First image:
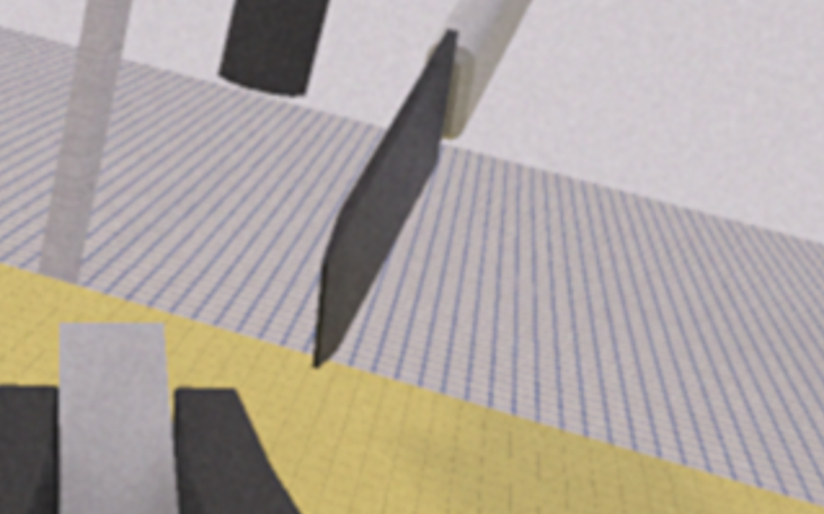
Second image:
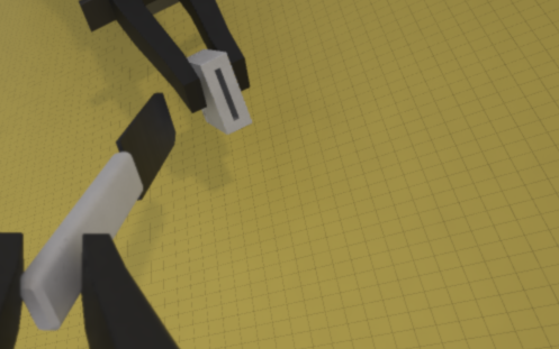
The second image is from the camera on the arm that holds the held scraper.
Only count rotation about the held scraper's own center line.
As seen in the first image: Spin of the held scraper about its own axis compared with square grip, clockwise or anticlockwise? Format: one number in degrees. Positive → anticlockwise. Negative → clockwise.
-26
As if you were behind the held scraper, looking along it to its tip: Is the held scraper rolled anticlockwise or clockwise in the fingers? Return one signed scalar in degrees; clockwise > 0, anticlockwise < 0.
-26
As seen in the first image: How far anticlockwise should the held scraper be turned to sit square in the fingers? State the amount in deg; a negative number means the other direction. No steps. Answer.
+26
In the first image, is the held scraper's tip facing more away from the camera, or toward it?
Toward
